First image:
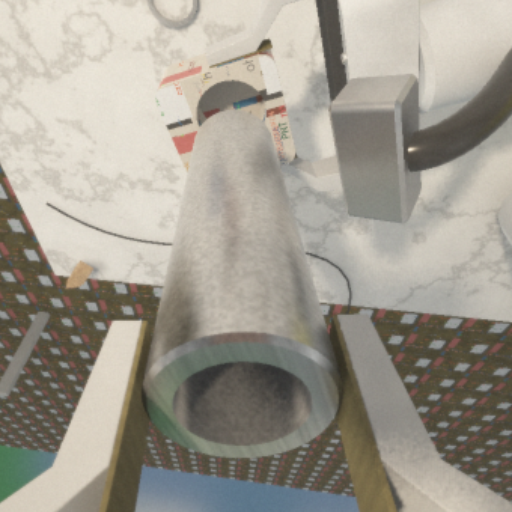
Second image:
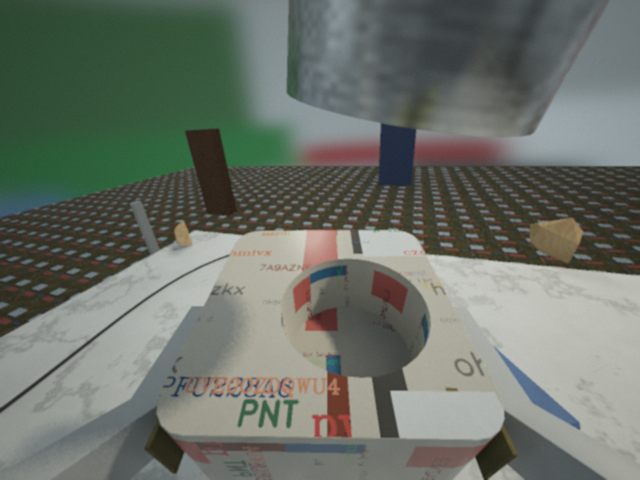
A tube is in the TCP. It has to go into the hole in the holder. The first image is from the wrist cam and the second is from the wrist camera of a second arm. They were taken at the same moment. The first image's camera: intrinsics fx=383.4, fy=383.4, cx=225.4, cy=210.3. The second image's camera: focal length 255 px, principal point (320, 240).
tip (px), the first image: (233, 149)
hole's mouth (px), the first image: (231, 115)
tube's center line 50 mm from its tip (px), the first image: (235, 213)
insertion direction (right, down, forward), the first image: [0.00, -0.62, 0.79]
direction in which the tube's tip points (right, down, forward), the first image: [0.00, -0.51, 0.86]
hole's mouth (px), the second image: (353, 304)
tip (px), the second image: (401, 104)
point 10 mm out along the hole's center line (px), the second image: (355, 272)
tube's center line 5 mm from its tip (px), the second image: (413, 60)
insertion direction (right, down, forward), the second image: [0.02, 0.82, 0.57]
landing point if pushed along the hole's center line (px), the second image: (372, 309)
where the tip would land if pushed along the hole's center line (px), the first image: (231, 106)
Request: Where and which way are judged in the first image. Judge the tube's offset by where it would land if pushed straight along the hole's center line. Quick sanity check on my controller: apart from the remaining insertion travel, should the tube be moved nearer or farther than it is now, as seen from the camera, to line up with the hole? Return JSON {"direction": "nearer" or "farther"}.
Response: {"direction": "farther"}
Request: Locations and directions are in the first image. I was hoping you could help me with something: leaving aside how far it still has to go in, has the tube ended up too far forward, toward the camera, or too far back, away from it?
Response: forward
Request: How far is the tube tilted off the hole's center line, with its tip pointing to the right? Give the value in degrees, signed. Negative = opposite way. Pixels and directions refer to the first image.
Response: 0
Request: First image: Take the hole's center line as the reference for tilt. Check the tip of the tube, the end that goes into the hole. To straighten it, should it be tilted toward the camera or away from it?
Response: Toward the camera
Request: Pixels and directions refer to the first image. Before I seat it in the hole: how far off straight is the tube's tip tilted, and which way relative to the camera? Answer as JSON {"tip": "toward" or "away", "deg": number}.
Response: {"tip": "away", "deg": 7}
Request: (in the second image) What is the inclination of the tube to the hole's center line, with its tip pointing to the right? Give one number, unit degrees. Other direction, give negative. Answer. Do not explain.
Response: -7
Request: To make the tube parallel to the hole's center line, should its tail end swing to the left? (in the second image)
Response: yes
